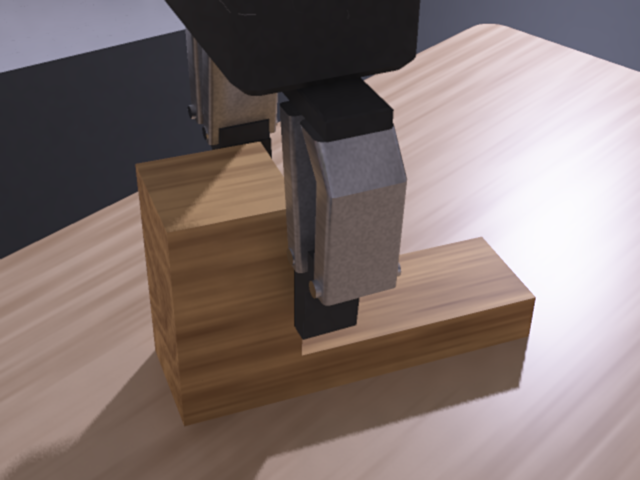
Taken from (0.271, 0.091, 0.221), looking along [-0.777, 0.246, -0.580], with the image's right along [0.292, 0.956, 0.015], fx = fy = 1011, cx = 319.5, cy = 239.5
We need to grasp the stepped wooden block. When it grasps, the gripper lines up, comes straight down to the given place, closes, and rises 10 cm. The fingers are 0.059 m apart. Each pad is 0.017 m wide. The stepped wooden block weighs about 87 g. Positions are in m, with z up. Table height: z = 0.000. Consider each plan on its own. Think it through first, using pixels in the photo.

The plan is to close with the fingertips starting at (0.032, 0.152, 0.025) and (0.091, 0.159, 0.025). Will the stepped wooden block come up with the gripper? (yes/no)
Open fingertips: (272, 294) and (356, 420)
Their height above the table: 0.025 m
Way in: a finger hits the stepped wooden block at (243, 174).
Answer: no

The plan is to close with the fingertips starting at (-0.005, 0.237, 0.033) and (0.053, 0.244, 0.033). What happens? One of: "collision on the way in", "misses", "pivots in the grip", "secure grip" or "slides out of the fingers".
Open fingertips: (479, 172) and (577, 264)
Their height above the table: 0.033 m
Way in: clear.
Between the pads: nothing. They close 0.016 m short of it.
Answer: misses

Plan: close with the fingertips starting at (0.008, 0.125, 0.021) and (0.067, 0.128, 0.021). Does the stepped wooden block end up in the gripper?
Open fingertips: (175, 274) and (222, 395)
Their height above the table: 0.021 m
Way in: clear.
The fingers overlap it by 0.050 m from their tips.
Width at the pads: 0.037 m
Once gripped, the pads press on it head-on.
Weight: about 87 g
Center of mass: (285, 294), 0.029 m horizontally from the middle of where it's gripped
The pads can hold that.
Answer: Yes

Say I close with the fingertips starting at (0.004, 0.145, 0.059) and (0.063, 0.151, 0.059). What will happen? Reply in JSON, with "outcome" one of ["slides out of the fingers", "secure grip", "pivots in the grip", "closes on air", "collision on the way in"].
Open fingertips: (226, 156) and (299, 261)
Their height above the table: 0.059 m
Way in: clear.
The fingers overlap it by 0.011 m from their tips.
Width at the pads: 0.036 m
Once gripped, the pads press on it head-on.
Weight: about 87 g
Center of mass: (285, 294), 0.006 m horizontally from the middle of where it's gripped
The pads can hold that.
Answer: {"outcome": "secure grip"}

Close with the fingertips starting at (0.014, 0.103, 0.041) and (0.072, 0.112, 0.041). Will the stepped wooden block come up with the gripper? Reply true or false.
Open fingertips: (102, 243) and (162, 363)
Their height above the table: 0.041 m
Way in: clear.
The fingers overlap it by 0.030 m from their tips.
They only catch its edge, so the first finger pushes it aside.
Answer: false
